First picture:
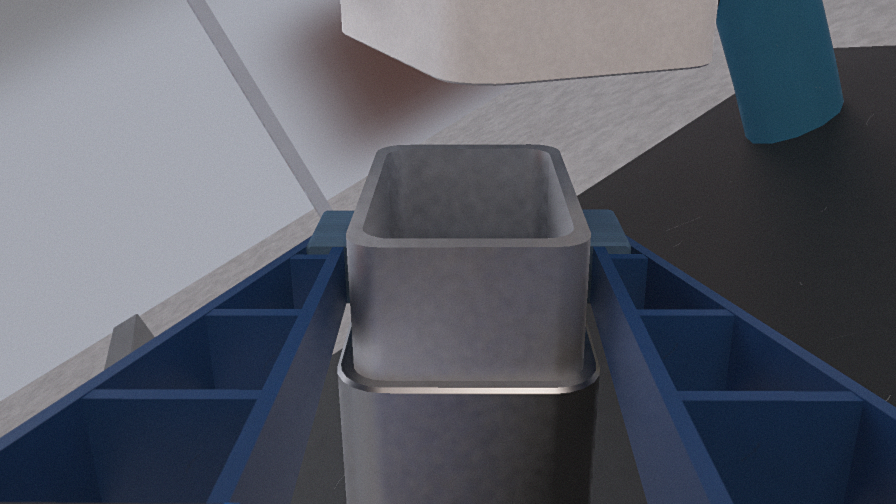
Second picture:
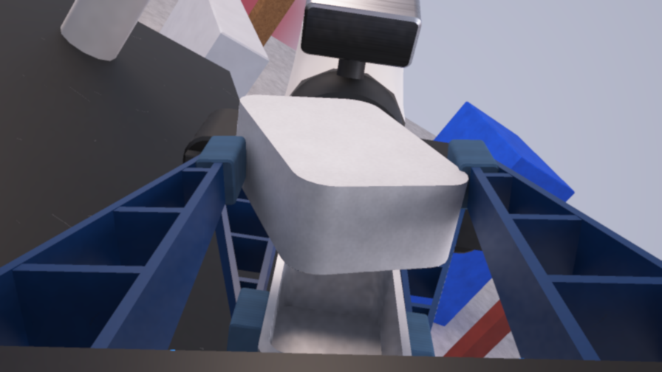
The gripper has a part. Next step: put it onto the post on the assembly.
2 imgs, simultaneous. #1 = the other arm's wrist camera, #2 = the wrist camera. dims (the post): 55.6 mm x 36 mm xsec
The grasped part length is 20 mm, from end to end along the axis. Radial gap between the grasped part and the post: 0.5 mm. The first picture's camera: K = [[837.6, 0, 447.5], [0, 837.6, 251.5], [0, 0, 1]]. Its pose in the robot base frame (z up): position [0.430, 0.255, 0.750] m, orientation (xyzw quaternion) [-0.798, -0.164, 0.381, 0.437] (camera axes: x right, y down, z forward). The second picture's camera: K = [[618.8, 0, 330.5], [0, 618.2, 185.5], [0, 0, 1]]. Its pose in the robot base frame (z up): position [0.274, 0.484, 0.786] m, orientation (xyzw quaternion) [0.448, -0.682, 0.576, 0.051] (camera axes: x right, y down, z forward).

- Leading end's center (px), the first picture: [504, 45]
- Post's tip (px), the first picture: [467, 186]
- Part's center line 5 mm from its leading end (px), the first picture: [505, 11]
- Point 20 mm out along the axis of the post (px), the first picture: [467, 69]
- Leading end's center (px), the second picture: [330, 208]
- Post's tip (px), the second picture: [338, 300]
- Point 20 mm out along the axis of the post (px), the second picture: [350, 233]
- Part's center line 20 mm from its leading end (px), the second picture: [343, 134]
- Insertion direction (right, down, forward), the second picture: [-0.15, 0.91, 0.39]
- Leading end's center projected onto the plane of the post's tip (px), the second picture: [317, 289]
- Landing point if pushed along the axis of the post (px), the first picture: [502, 192]
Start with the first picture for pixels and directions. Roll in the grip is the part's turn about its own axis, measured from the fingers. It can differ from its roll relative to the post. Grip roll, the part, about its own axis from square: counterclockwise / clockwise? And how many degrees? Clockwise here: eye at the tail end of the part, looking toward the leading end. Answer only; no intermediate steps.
Counterclockwise, 23°
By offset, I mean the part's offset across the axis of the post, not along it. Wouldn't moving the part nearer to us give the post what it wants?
No
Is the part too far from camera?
No
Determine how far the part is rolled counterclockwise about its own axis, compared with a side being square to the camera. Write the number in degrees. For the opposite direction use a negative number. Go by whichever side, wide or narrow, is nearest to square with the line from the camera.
25
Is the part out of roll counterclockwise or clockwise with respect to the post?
Counterclockwise
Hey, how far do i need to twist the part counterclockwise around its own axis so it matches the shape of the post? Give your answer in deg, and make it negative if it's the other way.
-23
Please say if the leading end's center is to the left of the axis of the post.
No
